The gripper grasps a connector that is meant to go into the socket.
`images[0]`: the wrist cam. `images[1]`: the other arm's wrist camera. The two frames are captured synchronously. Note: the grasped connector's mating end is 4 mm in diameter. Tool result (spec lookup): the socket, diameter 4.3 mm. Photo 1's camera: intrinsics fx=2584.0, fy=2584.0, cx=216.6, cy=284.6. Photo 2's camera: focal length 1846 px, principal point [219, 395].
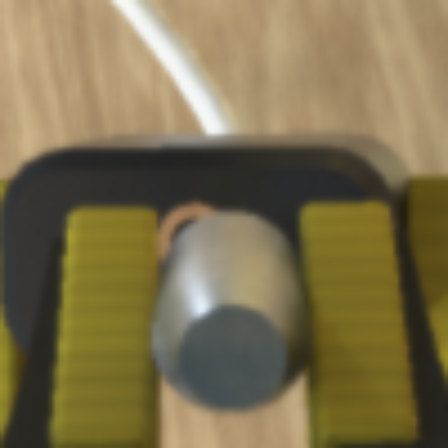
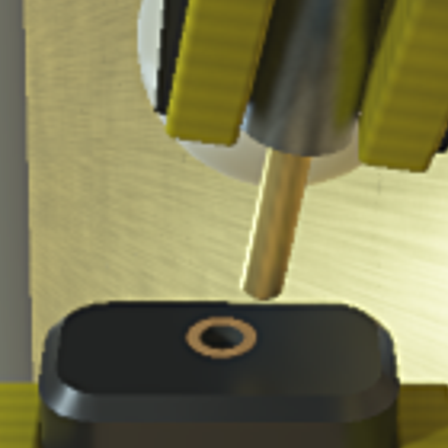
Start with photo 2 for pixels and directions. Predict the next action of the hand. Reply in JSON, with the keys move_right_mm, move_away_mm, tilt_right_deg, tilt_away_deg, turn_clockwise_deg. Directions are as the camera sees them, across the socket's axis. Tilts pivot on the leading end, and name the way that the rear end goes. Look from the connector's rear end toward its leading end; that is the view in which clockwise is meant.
{"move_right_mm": -3.6, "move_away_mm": -0.3, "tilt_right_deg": -9, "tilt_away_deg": 3, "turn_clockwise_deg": 0}
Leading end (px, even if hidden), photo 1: [229, 246]
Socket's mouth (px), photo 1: [195, 243]
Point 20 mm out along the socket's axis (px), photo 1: [151, 269]
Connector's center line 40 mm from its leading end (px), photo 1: [231, 334]
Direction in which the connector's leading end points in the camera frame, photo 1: [0.00, -0.16, 0.99]
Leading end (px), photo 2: [260, 291]
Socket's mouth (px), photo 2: [221, 337]
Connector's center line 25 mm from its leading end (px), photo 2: [310, 52]
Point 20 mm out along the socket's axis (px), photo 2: [221, 148]
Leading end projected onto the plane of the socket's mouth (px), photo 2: [260, 335]
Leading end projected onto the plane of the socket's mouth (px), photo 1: [239, 240]
